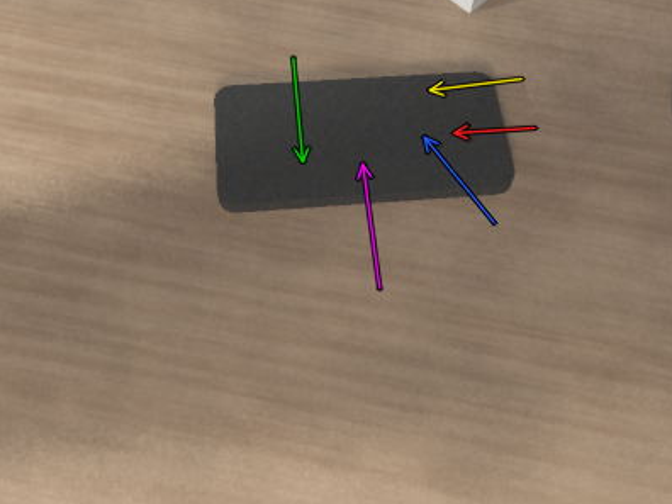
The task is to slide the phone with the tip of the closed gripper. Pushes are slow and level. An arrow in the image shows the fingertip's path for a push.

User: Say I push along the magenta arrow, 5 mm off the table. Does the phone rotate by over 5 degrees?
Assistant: No.
